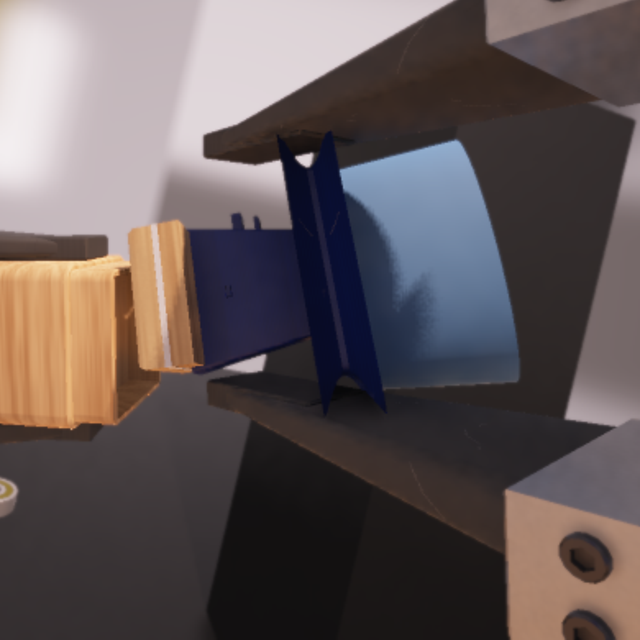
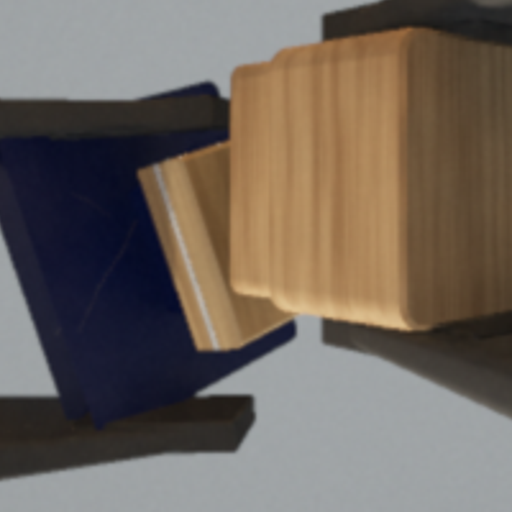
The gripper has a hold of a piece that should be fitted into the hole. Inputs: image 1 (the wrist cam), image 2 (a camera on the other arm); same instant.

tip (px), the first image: [153, 307]
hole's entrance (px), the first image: [139, 334]
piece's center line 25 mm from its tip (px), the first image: [256, 291]
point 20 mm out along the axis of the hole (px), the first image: [219, 337]
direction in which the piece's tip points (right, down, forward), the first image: [-0.97, 0.17, 0.19]
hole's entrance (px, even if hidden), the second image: [311, 179]
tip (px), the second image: [281, 223]
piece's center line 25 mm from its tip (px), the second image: [196, 240]
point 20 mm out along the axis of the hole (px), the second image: [233, 179]
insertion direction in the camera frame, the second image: [0.70, 0.00, -0.72]
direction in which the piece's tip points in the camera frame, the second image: [0.65, -0.16, -0.74]
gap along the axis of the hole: 4.5 mm
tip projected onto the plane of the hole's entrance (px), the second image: [300, 224]
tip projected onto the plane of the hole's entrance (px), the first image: [135, 306]

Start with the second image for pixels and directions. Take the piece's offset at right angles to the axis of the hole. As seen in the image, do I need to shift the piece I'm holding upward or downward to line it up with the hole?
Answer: upward

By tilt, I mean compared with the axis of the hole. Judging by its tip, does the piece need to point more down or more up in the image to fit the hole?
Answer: down

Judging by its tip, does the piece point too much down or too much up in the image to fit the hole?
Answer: up

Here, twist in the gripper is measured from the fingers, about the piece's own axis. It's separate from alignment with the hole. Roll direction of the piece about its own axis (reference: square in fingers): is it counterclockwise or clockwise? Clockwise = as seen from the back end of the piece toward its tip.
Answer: clockwise

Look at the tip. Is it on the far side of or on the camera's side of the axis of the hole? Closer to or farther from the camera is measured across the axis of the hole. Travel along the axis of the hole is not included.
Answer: camera's side

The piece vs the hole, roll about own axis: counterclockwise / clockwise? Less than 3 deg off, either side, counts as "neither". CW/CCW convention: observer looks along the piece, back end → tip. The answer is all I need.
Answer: clockwise

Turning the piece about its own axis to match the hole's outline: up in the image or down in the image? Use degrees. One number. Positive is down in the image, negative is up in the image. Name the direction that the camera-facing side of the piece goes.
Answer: -16

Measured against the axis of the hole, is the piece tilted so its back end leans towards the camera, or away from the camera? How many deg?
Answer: 3 deg away
